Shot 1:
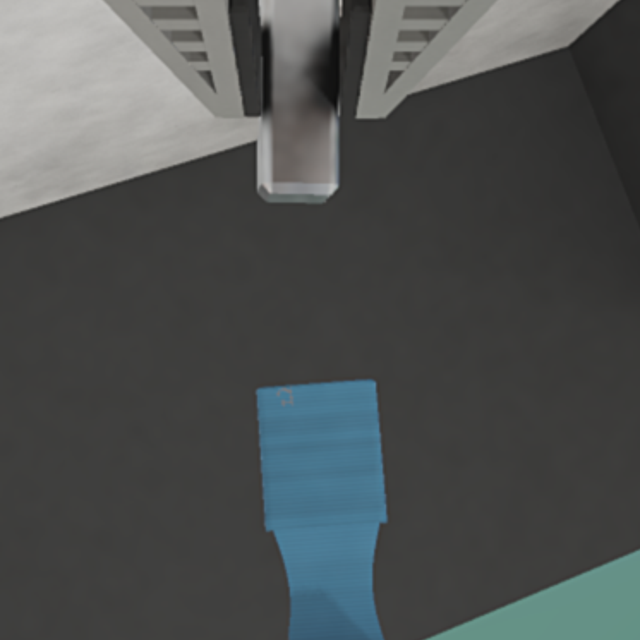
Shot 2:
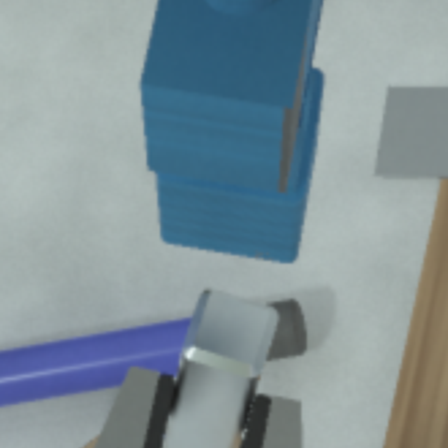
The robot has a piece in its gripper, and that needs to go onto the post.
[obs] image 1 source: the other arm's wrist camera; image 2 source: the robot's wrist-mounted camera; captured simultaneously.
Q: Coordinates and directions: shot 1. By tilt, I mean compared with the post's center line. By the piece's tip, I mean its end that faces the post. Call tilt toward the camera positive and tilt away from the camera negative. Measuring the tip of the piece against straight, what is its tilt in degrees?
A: -7°
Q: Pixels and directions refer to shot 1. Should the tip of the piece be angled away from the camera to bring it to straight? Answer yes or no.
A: no
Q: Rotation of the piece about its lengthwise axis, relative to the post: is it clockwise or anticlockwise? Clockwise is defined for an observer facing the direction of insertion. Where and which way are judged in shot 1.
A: Anticlockwise
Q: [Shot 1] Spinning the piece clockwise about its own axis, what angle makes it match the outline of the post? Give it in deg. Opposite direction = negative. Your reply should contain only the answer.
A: 7
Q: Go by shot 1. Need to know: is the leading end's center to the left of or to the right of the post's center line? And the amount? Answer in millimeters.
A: 2.8 mm right
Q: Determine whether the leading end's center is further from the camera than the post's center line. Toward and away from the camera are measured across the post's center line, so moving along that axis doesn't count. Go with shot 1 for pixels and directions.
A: Yes
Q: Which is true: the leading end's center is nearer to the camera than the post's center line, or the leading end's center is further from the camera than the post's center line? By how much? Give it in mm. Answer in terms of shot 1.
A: 5.0 mm further
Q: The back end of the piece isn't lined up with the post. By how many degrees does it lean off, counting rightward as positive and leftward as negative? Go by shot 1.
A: +5°
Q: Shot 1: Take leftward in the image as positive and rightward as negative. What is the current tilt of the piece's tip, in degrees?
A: 5°
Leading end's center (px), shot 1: (316, 389)
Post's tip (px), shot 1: (297, 198)
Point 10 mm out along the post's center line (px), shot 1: (296, 271)
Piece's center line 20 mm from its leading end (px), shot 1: (327, 536)
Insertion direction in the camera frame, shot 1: [0.01, -1.00, 0.07]
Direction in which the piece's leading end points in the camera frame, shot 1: [-0.07, -0.98, 0.19]
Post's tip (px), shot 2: (231, 328)
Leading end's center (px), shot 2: (239, 191)
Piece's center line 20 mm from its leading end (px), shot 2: (241, 117)
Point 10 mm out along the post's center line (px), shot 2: (240, 294)
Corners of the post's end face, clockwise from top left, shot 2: (210, 292), (270, 311), (253, 365), (192, 346)
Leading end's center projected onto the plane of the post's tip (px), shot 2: (217, 288)
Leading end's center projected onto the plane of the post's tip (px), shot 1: (317, 203)
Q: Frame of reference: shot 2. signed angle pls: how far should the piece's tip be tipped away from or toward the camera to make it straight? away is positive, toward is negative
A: -7°
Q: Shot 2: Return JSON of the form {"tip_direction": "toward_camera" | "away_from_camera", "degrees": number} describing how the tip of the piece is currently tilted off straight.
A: {"tip_direction": "away_from_camera", "degrees": 7}
